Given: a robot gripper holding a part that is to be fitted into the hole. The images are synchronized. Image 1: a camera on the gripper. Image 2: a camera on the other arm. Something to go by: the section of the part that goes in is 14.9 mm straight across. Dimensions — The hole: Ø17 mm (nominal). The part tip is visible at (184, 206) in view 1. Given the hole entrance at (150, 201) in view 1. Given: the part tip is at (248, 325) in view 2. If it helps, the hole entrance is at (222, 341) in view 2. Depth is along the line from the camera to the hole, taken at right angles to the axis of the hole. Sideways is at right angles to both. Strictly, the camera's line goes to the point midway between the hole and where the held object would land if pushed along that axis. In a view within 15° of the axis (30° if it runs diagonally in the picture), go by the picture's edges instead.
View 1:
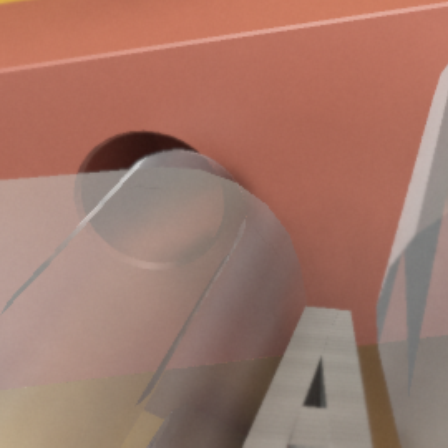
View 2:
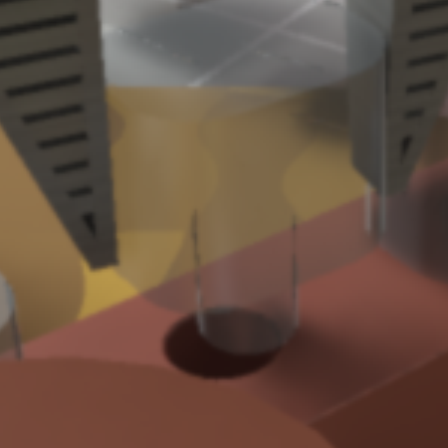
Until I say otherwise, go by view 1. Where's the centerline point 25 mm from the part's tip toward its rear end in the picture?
(39, 401)

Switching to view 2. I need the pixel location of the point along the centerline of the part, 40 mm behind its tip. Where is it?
(238, 94)

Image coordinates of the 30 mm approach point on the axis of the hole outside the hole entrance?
(212, 173)

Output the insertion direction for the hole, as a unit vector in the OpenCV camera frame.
[-0.01, 0.82, 0.58]

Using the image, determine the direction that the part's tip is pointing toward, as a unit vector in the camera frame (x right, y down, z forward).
[-0.01, 0.82, 0.58]

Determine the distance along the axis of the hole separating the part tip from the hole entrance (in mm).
1 mm

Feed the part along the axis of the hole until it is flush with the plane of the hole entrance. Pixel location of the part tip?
(249, 331)

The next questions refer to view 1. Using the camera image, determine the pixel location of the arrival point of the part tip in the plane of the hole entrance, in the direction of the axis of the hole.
(189, 199)

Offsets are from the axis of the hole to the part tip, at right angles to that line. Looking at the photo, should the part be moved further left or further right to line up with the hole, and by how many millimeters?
Further left, 3 mm

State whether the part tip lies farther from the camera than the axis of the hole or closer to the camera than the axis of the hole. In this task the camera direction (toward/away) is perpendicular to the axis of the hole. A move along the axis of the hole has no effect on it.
Closer
